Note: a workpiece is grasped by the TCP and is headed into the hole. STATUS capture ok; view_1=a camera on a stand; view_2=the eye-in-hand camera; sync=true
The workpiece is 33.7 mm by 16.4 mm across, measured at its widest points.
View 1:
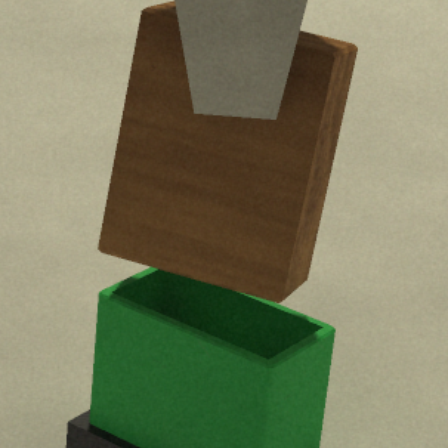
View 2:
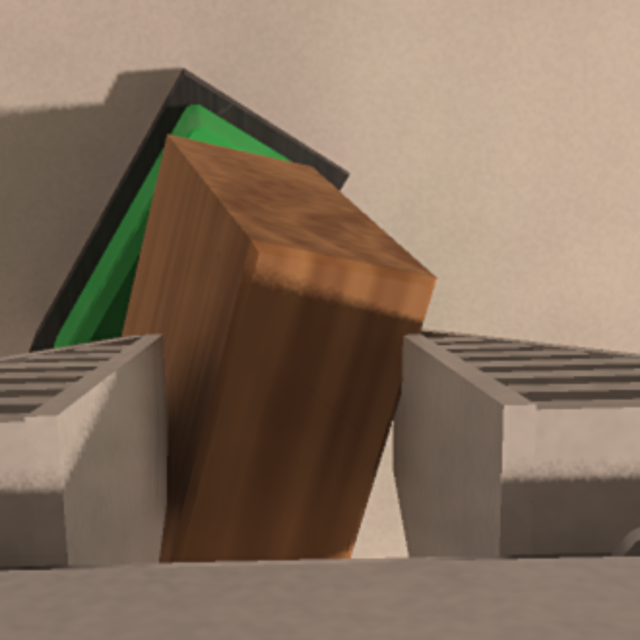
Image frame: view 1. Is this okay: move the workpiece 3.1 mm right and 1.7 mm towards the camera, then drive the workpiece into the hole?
No. Tilt the workpiece's tail end 5° left and 9° towards the camera, pivoting on its leading end. Twist it 17° clockwise, as seen from its tail end. Then make that move, and push it straight in.
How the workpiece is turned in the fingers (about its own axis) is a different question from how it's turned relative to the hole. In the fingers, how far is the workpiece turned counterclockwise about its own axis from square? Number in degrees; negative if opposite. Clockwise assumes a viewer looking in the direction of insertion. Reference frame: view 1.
-16
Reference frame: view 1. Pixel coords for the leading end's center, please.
(203, 268)
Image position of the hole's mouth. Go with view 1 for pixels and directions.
(216, 309)
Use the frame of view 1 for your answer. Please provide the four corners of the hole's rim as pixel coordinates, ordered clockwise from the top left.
(110, 292), (169, 264), (323, 327), (268, 359)
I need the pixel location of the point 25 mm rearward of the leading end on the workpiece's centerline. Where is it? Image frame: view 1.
(230, 130)
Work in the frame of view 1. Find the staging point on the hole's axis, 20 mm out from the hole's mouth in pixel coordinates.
(227, 205)
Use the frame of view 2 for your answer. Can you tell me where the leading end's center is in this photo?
(203, 297)
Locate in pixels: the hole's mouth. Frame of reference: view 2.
(189, 310)
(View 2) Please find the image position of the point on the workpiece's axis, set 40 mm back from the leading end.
(286, 435)
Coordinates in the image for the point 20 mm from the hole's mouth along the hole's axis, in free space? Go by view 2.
(192, 355)
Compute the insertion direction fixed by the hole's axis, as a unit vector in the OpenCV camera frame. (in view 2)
[-0.07, -0.36, 0.93]
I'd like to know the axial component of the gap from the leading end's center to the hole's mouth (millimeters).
6.9 mm
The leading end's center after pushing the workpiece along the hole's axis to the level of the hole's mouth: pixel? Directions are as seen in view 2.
(201, 283)
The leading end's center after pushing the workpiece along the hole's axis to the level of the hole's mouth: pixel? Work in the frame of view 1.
(199, 303)
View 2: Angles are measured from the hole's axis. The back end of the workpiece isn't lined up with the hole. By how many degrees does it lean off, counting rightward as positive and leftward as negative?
+9°
